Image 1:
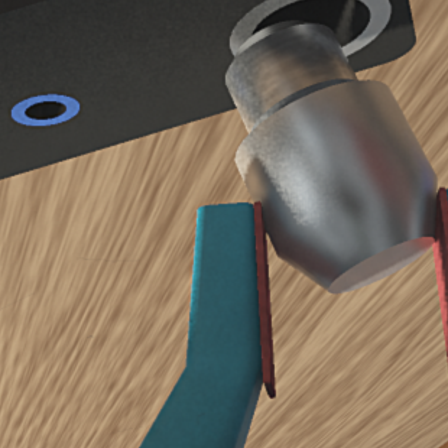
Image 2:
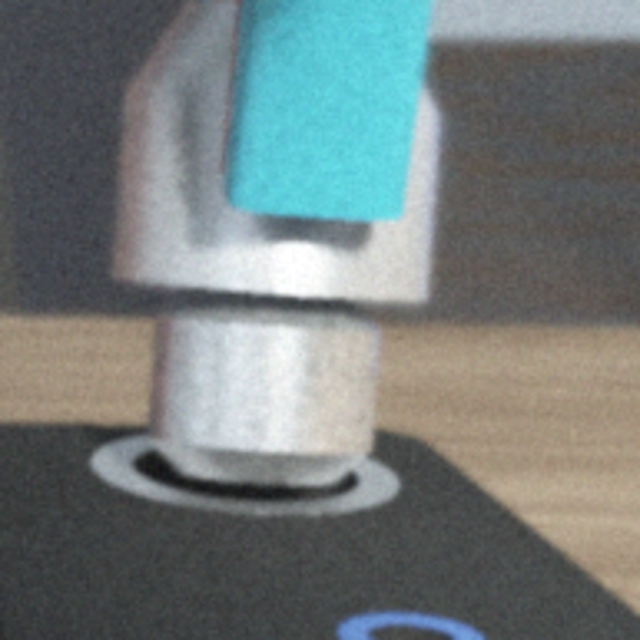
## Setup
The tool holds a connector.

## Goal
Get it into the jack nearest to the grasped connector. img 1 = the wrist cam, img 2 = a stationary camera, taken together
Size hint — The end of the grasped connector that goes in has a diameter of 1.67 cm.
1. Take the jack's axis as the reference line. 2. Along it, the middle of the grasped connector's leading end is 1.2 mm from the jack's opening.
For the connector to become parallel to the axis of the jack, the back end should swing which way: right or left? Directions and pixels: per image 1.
left
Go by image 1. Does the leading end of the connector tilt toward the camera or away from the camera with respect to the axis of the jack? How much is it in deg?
toward, 1 degree
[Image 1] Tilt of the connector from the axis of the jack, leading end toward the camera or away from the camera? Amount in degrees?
toward, 1 degree
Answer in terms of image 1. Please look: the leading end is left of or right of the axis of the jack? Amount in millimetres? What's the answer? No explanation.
left, 6 mm
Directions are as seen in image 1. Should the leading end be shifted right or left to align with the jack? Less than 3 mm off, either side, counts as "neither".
right
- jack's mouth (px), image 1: (311, 29)
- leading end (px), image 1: (273, 45)
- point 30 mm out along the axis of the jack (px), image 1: (365, 226)
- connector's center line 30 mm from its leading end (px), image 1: (365, 232)
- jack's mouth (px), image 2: (246, 472)
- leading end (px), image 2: (257, 476)
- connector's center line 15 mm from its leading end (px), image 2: (271, 276)
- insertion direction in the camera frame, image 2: [-0.12, 0.97, 0.20]
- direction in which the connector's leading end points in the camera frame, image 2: [-0.07, 1.00, 0.02]
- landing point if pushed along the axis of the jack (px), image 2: (256, 492)
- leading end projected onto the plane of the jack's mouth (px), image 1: (272, 38)
